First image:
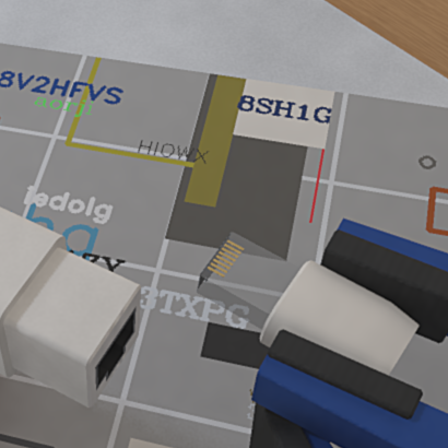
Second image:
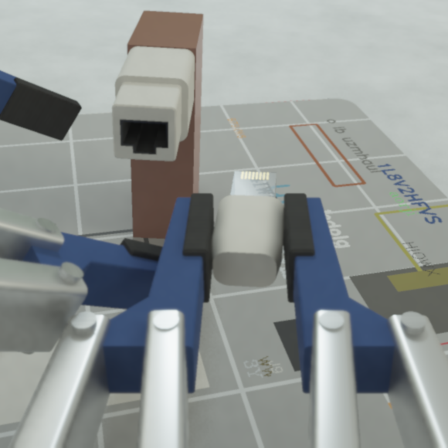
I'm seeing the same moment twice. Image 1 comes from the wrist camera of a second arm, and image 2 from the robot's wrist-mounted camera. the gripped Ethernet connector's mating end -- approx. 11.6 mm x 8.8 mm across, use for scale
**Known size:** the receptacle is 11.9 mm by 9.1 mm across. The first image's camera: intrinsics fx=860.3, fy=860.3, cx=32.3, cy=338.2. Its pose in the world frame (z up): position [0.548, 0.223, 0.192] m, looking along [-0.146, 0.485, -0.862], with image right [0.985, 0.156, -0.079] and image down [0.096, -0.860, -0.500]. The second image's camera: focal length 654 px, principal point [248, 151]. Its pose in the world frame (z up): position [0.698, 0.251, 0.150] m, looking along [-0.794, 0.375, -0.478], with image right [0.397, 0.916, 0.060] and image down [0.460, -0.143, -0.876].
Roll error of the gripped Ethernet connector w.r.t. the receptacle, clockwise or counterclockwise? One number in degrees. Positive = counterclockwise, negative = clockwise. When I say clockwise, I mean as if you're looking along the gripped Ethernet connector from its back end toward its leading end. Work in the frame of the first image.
3
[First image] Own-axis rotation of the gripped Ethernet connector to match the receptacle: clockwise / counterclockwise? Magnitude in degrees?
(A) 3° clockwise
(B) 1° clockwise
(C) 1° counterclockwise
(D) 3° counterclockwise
A
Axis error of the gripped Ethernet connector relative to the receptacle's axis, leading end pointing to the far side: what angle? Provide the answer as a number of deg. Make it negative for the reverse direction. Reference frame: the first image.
0
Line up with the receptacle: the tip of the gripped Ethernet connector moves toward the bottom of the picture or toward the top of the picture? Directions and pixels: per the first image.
Down
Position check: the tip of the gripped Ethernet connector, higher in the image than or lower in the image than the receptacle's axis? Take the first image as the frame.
Higher
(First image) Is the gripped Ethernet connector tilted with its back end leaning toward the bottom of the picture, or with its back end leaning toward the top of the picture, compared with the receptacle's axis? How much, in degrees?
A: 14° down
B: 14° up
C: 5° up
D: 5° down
D
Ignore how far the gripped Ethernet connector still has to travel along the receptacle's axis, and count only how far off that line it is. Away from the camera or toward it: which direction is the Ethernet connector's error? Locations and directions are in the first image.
Away from the camera.
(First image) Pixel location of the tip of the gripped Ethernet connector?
[213, 261]
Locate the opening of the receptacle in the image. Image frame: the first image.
[115, 348]
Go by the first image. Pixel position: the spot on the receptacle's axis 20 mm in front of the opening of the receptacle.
[224, 403]
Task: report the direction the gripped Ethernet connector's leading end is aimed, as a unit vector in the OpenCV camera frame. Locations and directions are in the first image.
[-0.80, -0.51, 0.32]
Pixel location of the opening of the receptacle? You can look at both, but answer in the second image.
[144, 133]
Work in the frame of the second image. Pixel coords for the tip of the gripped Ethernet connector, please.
[255, 181]
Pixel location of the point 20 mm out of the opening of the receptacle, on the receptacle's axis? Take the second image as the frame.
[132, 170]
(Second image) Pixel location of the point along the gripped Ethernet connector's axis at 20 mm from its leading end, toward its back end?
[250, 224]
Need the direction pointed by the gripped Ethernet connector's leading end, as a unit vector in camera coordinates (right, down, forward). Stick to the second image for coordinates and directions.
[0.08, -0.51, 0.86]
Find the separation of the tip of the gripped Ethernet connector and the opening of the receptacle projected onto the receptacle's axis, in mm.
3.5
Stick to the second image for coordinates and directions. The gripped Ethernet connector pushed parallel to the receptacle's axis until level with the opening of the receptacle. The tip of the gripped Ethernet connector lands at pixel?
[255, 174]
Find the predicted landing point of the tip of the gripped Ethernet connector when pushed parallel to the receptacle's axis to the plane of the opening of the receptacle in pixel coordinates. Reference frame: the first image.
[196, 254]
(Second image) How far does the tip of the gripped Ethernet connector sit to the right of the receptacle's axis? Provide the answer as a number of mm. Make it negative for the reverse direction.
32.4
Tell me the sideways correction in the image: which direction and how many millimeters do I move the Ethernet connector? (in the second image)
Left, 32.4 mm
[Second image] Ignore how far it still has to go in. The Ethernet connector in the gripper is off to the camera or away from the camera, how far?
Away from the camera, 8.3 mm.
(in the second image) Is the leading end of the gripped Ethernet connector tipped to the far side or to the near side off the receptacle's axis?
Near side
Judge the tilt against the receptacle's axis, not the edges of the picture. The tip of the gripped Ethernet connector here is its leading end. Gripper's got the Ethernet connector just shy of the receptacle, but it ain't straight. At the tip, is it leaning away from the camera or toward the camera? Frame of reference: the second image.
Toward
